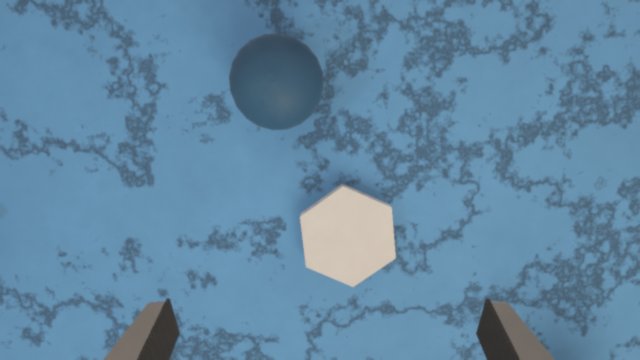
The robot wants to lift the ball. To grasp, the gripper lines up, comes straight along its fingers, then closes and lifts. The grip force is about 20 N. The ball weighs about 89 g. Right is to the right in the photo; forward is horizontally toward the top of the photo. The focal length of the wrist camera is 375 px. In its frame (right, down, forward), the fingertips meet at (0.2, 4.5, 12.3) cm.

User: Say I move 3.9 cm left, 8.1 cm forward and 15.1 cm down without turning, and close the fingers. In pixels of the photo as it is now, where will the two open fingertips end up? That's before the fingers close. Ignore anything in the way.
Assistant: (199, 95) and (343, 94)

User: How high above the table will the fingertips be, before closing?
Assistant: 4.0 cm

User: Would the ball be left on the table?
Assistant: No

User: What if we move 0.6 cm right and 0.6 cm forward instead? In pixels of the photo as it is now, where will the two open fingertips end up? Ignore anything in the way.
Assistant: (192, 298) and (501, 297)
